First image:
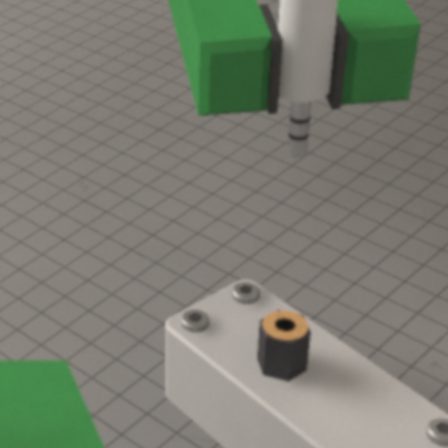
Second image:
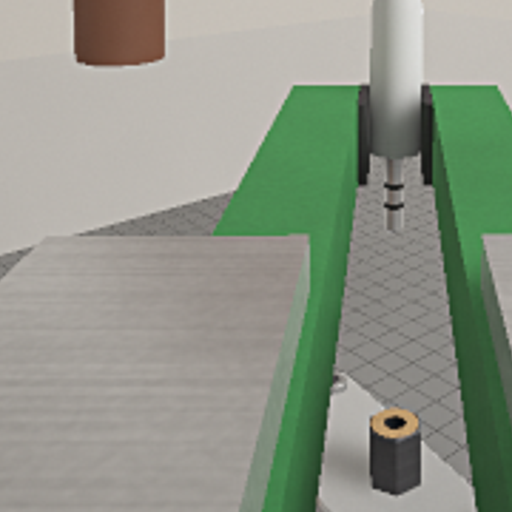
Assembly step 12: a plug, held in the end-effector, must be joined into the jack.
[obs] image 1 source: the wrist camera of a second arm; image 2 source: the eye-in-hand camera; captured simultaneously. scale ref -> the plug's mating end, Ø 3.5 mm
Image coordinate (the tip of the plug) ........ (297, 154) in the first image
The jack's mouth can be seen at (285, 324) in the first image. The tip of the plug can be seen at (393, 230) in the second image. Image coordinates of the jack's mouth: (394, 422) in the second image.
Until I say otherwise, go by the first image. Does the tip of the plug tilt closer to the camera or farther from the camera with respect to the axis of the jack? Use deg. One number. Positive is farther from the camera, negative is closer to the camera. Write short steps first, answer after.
Tip at (297, 154)
20 mm back along its center line: (304, 57)
If it were straight, that would be at (306, 55)
The difference has a component of 2.3 px closer to the camera
At about 2.82 px/mm, that's 2.3 / 2.82 = 0.8 mm
Its upper end leans asin(0.8 / 20) = 2° that way, so its tip points farther from the camera
So: 2

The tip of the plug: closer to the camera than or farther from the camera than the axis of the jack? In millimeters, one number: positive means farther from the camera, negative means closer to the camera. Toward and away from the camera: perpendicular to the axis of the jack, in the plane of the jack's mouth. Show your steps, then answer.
The first image: tip at (297, 154), jack at (285, 324)
The second image: tip at (393, 230), jack at (394, 422)
Let g be the gap along the axis, d the offset away from the first image's camera, and s the offset to the right in the first image
s ≈ -0.6 mm
In the first image it looks 30.7 mm out along the axis: 0.75 g + 0.66 d = 30.7
In the second image it looks 30.3 mm out along the axis: 0.84 g - 0.53 d + 0.13 s = 30.3
Solving: g = 38.2 mm, d = 3.2 mm
So: 3.2

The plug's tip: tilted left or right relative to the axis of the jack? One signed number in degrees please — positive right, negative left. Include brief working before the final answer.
Tip at (297, 154)
20 mm back along its center line: (304, 57)
If it were straight, that would be at (306, 55)
The difference has a component of 1.3 px left
At about 6.15 px/mm, that's 1.3 / 6.15 = 0.2 mm
Its upper end leans asin(0.2 / 20) = 1° that way, so its tip points right
So: 1

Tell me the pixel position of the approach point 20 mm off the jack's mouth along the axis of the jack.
(292, 245)

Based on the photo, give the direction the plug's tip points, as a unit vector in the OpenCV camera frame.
[0.13, 0.77, 0.63]

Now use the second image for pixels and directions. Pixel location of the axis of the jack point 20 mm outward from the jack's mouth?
(394, 320)

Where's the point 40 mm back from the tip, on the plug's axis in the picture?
(397, 3)

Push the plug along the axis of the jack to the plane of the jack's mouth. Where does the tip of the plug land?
(393, 433)

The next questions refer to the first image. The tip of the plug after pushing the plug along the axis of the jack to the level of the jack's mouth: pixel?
(283, 314)
